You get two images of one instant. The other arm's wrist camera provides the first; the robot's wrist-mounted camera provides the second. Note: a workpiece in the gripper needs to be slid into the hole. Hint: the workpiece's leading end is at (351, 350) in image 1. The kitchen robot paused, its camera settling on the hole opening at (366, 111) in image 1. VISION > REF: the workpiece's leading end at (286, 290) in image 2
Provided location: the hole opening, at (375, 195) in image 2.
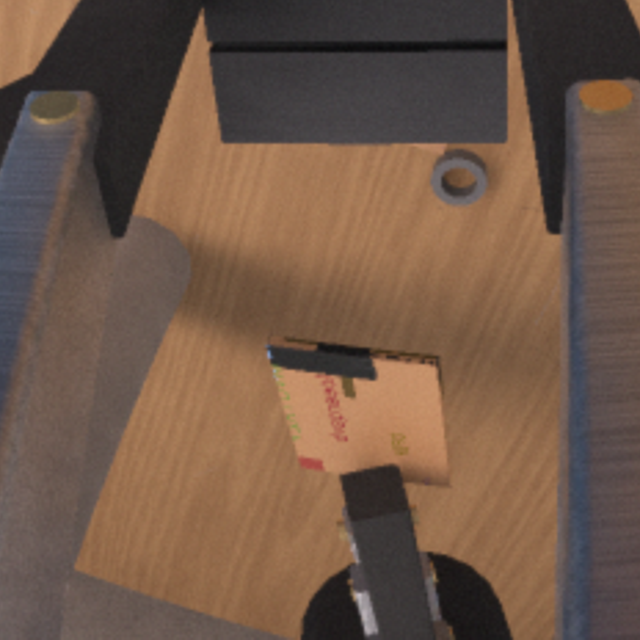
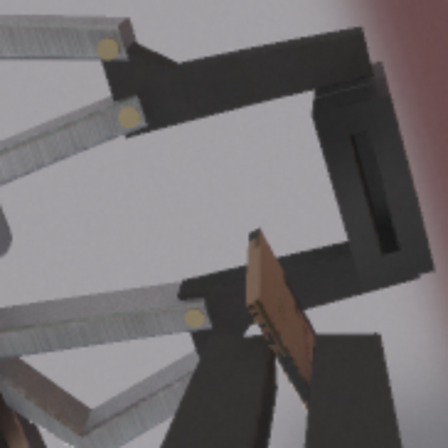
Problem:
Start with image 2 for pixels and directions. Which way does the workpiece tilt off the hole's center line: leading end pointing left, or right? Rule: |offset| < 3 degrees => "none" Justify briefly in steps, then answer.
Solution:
Leading end at (286, 290)
30 mm back along its center line: (292, 366)
If it were straight, that would be at (277, 378)
The difference has a component of 14.9 px right
At about 7.1 px/mm, that's 14.9 / 7.1 = 2.1 mm
Its tail end leans asin(2.1 / 30) = 4° that way, so its leading end points left
Answer: left

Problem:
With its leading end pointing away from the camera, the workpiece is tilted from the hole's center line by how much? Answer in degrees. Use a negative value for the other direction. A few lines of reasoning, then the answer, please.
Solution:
If it were straight, the workpiece would be seen about 25° from end-on
It's seen about 21° from end-on
Its tail end leans 25 - 21 = 4° closer to the camera, so its leading end points farther from the camera
Answer: 4

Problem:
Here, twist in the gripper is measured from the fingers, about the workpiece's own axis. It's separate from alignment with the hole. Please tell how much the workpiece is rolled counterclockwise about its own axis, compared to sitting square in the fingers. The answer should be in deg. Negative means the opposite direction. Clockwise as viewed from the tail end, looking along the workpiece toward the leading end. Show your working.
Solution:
Across its leading end, its midline runs from (281, 293) to (292, 288)
Square in the fingers, that would run from (280, 291) to (293, 290)
So it's rolled about 24° counterclockwise
Answer: 24

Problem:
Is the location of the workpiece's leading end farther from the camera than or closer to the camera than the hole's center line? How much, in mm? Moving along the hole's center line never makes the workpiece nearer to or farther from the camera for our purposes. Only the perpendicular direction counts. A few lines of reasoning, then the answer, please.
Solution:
Image 2: leading end at (286, 290), hole at (375, 195)
Image 1: leading end at (351, 350), hole at (366, 111)
Let g be the gap along the axis, d the offset away from image 2's camera, and s the offset to the right in image 2
s ≈ -15.8 mm
In image 2 it looks 14.1 mm out along the axis: 0.33 g + 0.94 d + 0.12 s = 14.1
In image 1 it looks 33.0 mm out along the axis: 0.83 g + 0.09 d - 0.55 s = 33.0
Solving: g = 28.5 mm, d = 7.0 mm
Answer: farther, 7.0 mm

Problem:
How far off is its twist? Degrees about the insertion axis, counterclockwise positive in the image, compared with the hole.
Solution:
+10
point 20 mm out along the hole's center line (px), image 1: (375, 225)
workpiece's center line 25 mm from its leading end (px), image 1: (371, 450)
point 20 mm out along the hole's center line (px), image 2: (379, 232)
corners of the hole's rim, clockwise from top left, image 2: (350, 137), (367, 132), (399, 251), (383, 256)
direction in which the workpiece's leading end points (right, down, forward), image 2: [-0.10, -0.41, 0.91]
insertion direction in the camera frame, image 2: [-0.03, -0.47, 0.88]
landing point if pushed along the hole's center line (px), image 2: (293, 230)
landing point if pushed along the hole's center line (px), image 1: (334, 189)
